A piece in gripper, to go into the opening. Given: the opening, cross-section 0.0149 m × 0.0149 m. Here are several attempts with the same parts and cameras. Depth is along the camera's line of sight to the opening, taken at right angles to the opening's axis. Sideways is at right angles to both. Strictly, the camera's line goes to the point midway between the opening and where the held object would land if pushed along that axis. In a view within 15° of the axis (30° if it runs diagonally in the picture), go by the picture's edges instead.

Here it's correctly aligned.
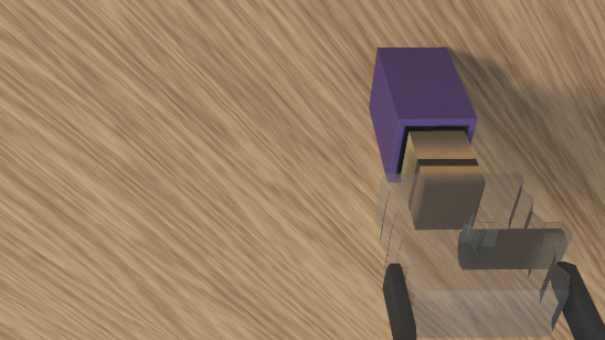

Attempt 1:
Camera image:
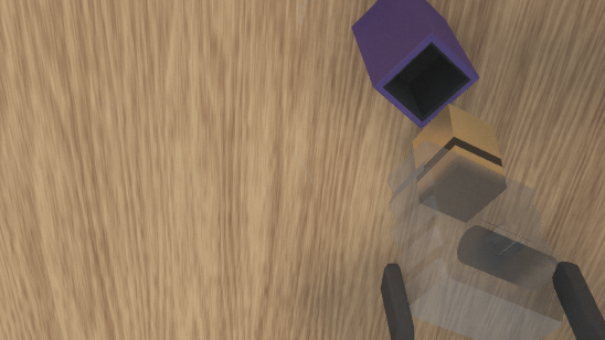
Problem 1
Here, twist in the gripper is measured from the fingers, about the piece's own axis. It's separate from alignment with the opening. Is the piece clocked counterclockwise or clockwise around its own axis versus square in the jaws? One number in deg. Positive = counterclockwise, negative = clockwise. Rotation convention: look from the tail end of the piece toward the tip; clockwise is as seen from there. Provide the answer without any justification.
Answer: -27
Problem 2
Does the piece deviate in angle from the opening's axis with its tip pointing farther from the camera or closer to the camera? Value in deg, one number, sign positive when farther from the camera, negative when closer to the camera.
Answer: -6
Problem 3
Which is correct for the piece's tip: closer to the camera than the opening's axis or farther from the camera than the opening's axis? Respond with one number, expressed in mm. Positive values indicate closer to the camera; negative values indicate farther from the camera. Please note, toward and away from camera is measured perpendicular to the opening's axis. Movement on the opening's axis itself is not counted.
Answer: -6.7
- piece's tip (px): [452, 131]
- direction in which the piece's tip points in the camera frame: [0.06, -0.80, 0.60]
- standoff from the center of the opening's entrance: 15.1 mm
